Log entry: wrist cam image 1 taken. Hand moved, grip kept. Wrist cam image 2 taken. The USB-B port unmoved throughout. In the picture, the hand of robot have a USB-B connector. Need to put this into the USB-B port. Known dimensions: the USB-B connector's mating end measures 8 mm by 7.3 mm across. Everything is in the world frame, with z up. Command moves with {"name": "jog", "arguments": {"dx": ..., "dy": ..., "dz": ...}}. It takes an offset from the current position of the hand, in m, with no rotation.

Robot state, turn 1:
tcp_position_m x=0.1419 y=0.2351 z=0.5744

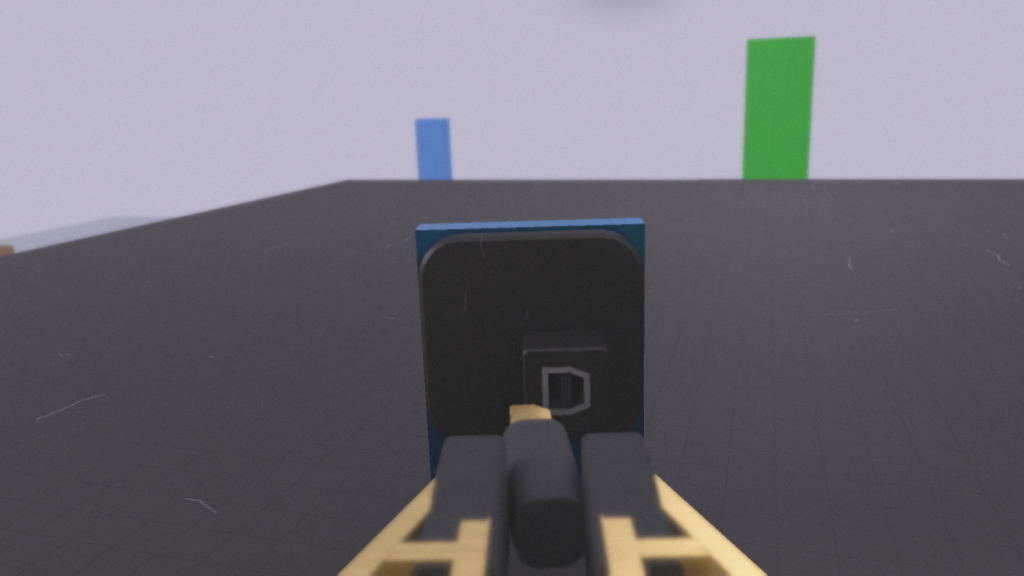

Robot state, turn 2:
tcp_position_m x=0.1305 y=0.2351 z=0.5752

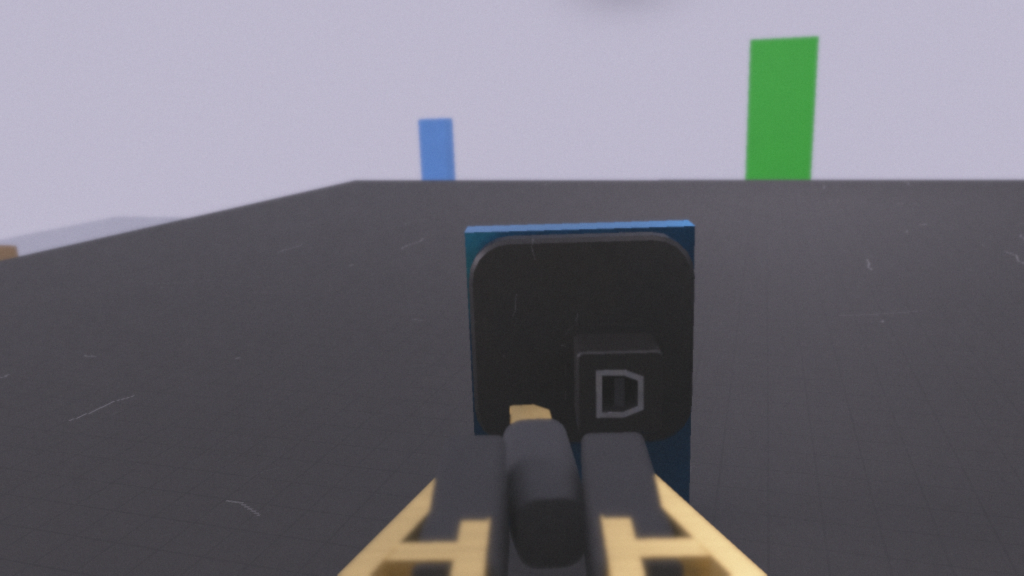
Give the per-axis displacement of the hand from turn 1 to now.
x=-0.0114 y=0.0000 z=0.0008
